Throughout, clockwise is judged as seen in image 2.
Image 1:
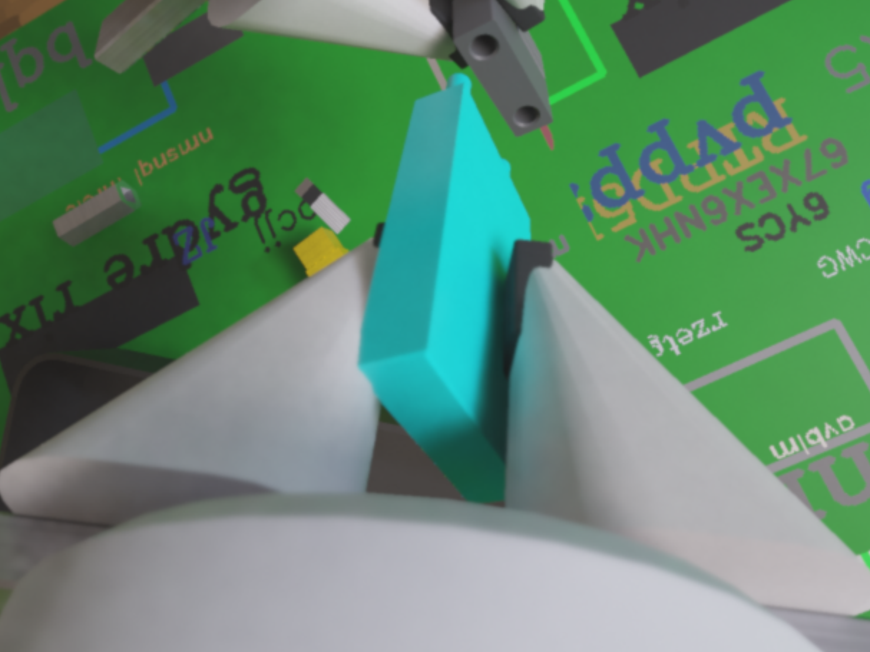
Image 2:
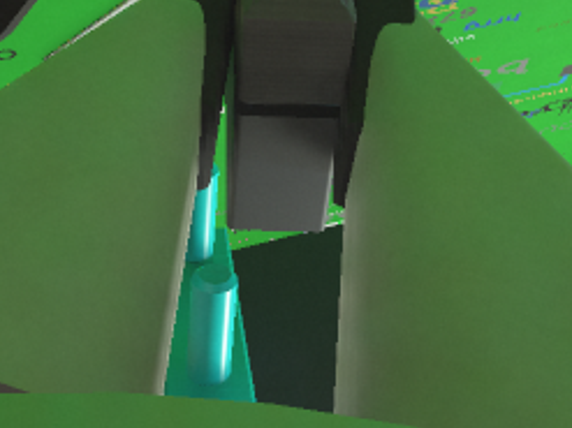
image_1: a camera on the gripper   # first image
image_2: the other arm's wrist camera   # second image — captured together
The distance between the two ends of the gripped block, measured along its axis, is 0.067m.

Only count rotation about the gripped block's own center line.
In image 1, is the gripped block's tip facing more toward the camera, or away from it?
away

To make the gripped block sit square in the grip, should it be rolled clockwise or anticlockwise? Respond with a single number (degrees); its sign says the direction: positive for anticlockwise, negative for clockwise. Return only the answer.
30
